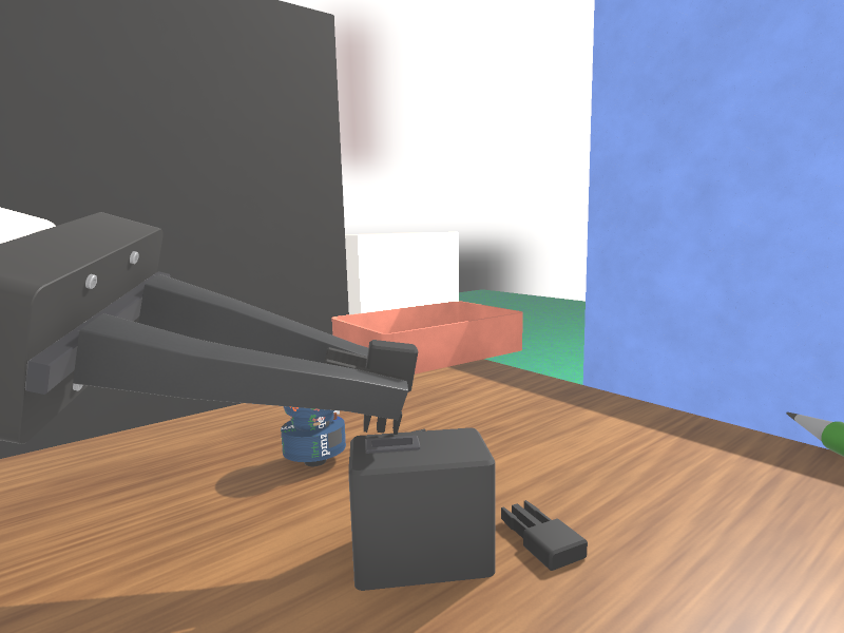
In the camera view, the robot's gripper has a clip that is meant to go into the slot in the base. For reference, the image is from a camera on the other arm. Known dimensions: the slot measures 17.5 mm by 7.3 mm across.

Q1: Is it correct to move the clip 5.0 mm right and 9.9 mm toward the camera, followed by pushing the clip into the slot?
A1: Not yet. Swing the clip's top 10° left and 7° away from the camera, pivoting on its tip. Then make that move, and guide it straight in.

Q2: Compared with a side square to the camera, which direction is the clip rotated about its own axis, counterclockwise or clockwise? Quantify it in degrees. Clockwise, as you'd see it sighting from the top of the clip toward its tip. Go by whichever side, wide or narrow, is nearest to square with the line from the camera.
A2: Counterclockwise, 8°

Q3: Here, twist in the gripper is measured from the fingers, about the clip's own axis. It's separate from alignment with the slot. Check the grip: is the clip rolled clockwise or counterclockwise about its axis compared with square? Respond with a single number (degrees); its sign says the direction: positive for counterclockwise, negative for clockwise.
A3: 1

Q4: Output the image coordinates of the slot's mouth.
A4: [392, 442]

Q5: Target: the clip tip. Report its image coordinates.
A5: [380, 429]

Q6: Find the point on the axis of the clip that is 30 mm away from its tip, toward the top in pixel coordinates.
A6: [390, 366]

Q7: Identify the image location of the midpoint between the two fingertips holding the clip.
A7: [400, 387]

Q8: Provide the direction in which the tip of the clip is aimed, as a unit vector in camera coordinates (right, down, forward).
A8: [-0.17, 0.95, 0.27]

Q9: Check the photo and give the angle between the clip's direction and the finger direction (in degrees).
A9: 82°

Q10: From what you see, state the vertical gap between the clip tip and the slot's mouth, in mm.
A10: 1.8 mm

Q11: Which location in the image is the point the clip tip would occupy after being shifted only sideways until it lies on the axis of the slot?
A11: [392, 438]

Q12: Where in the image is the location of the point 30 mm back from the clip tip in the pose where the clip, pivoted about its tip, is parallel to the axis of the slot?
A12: [377, 363]

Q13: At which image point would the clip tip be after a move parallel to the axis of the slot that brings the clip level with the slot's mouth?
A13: [380, 433]
